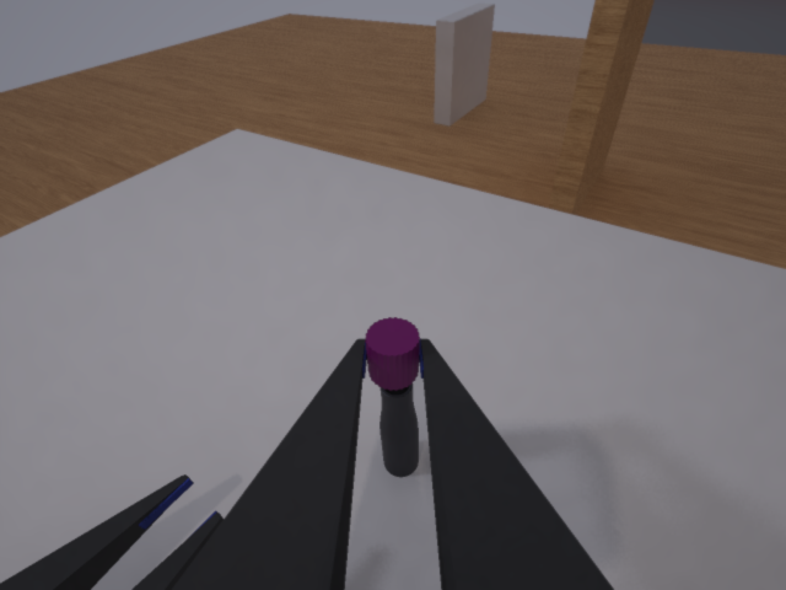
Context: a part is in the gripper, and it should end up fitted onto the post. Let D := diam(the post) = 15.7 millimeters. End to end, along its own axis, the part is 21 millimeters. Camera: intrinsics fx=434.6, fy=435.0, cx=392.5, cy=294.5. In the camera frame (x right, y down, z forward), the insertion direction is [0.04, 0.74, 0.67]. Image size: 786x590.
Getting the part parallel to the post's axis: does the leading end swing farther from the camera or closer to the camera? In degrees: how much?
2.4 deg farther
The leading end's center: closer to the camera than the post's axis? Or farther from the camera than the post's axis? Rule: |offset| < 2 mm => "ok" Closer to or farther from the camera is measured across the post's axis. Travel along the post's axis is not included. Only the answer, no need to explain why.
Closer
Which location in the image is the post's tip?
(396, 383)
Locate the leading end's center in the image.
(393, 369)
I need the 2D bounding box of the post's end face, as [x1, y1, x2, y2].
[379, 370, 412, 397]
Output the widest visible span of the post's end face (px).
33
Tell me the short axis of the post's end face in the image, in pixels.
27
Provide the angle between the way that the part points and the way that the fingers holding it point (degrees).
75.5
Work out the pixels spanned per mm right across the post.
2.1
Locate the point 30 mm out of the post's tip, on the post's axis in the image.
(393, 341)
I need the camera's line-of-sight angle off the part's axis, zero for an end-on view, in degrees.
40.6
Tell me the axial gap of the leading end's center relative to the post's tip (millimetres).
15.7
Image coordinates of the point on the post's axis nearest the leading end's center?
(395, 362)
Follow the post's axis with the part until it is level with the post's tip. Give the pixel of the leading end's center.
(394, 391)
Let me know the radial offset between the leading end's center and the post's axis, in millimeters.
4.1
